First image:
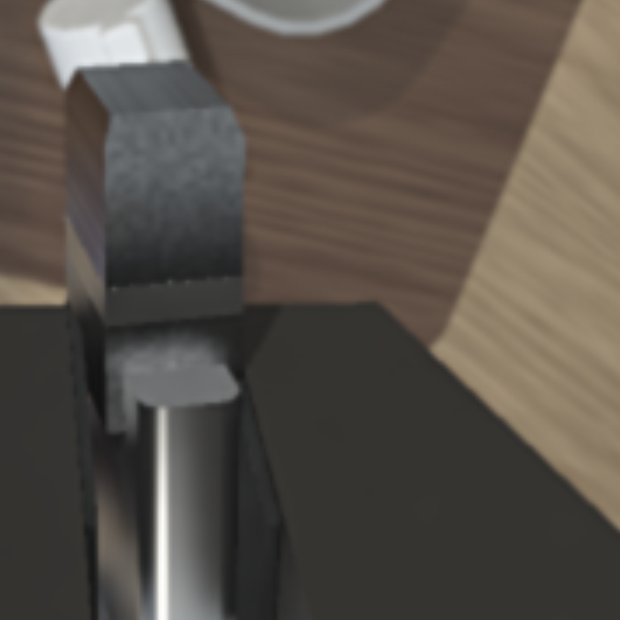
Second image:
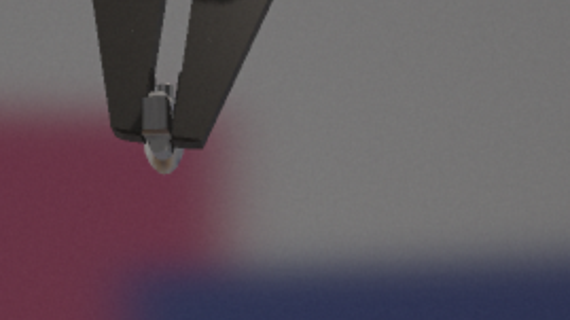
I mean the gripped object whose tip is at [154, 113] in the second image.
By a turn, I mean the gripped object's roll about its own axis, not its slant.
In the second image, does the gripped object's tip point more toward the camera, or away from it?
toward

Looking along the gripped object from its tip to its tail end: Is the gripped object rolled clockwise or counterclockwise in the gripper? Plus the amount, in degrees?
counterclockwise, 9°
